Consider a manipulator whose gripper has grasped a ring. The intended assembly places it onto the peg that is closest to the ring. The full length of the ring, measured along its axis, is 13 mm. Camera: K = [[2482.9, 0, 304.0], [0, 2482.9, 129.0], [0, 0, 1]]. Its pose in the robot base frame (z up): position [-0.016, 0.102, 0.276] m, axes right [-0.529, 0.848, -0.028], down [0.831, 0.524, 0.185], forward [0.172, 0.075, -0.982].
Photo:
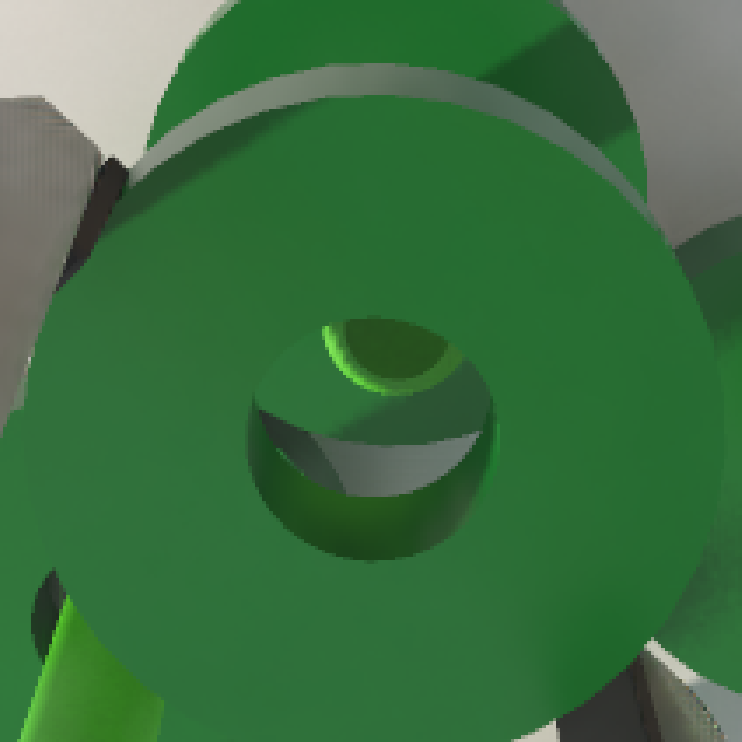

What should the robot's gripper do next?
It's lined up and straight, so push it straight on.
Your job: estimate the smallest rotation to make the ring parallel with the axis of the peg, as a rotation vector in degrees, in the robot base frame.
[0, 0, 0]
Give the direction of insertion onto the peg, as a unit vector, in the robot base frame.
[0.00, 0.00, -1.00]
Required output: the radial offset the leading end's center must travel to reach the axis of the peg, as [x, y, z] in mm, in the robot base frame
[-2.7, 0.6, 0.0]
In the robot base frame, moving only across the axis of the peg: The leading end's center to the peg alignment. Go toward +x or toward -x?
-x
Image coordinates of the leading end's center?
(373, 384)
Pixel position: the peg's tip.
(397, 328)
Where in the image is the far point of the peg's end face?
(398, 379)
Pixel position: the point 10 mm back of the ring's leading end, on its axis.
(373, 425)
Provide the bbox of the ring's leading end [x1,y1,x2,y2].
[50, 64, 699, 689]
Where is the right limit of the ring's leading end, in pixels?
(700, 380)
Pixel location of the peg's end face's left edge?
(344, 328)
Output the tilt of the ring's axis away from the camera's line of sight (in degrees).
17°
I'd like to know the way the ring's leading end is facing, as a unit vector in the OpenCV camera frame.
[0.03, -0.19, 0.98]
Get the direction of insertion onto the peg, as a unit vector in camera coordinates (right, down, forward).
[0.03, -0.19, 0.98]
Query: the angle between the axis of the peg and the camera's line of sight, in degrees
15°
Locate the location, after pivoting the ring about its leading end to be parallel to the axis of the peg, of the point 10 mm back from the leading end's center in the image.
(373, 425)
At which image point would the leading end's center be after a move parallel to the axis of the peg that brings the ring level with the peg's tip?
(373, 353)
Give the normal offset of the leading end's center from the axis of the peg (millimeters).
2.8 mm
